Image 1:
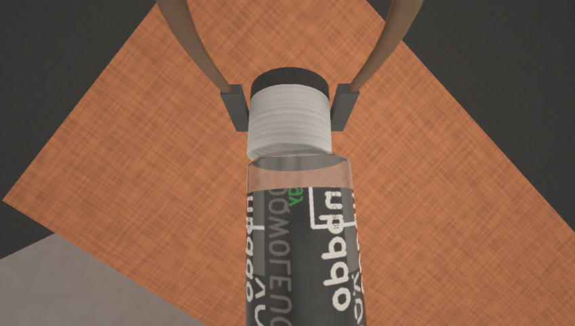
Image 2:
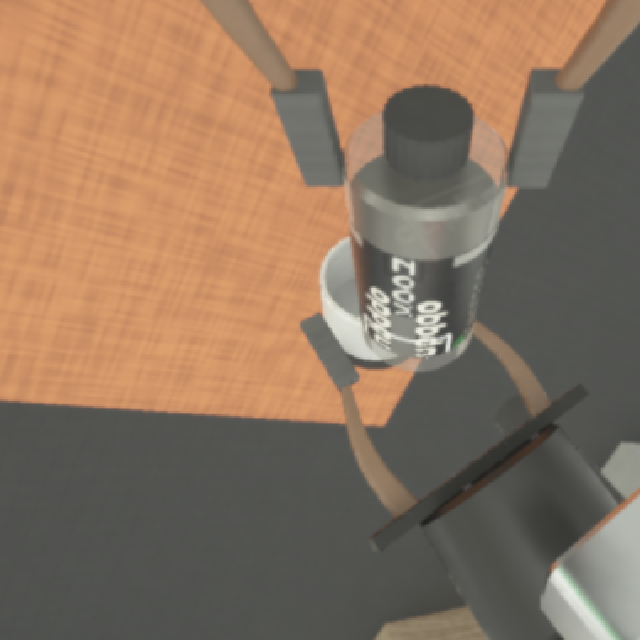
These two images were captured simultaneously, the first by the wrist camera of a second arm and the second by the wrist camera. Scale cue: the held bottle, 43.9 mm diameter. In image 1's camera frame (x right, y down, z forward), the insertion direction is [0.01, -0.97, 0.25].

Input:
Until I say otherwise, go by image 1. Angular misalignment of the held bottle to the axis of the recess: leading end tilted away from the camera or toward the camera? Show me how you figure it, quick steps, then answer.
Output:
If it were straight, the held bottle would be seen about 75° from end-on
It's seen about 77° from end-on
Its tail end leans 77 - 75 = 2° away from the camera, so its leading end points toward the camera
Final answer: toward

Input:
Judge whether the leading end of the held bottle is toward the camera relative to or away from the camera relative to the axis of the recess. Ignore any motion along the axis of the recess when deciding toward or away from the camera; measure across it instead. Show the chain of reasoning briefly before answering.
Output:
Image 1: leading end at [297, 162], recess at [289, 157]
Image 2: leading end at [416, 321], recess at [377, 274]
Let g be the gap along the axis, d the offset away from image 1's camera, and s the offset to the right in image 1
s ≈ 4.3 mm
In image 1 it looks 2.2 mm out along the axis: 0.96 g + 0.28 d = 2.2
In image 2 it looks 16.1 mm across the axis (right is positive): -0.58 d - 0.82 s = 16.1
Solving: g = 12.2 mm, d = -33.8 mm
Final answer: toward

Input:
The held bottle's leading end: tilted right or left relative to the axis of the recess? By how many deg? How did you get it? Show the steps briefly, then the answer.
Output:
Leading end at [297, 162]
50 mm back along its center line: [303, 289]
If it were straight, that would be at [297, 291]
The difference has a component of 6.0 px right
At about 2.63 px/mm, that's 6.0 / 2.63 = 2.3 mm
Its tail end leans asin(2.3 / 50) = 3° that way, so its leading end points left
Final answer: left, 3 deg
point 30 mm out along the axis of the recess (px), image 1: [288, 207]
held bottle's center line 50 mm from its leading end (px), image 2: [421, 242]
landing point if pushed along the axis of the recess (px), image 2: [414, 336]
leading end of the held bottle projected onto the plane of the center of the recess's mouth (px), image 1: [297, 136]

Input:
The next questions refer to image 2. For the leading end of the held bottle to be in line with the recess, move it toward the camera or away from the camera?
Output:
away

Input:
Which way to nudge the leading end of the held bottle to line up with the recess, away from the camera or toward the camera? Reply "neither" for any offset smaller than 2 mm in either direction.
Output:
away
